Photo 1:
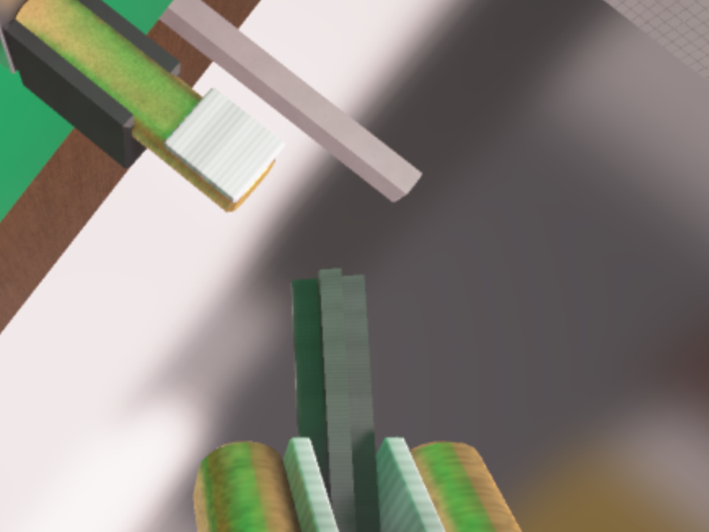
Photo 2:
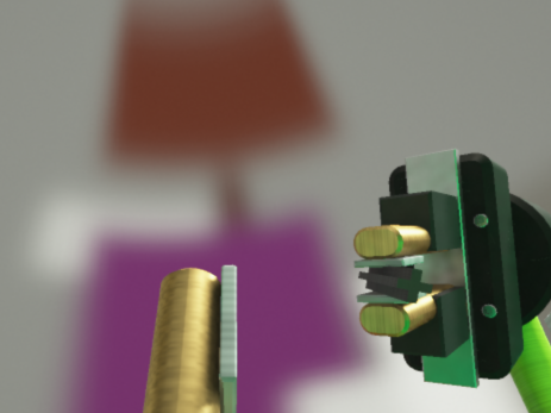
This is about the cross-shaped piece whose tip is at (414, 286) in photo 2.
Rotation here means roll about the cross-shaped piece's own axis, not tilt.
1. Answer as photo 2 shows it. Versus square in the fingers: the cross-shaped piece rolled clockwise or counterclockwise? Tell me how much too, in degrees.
14 degrees clockwise
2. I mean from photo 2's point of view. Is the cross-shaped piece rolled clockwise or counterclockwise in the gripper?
clockwise
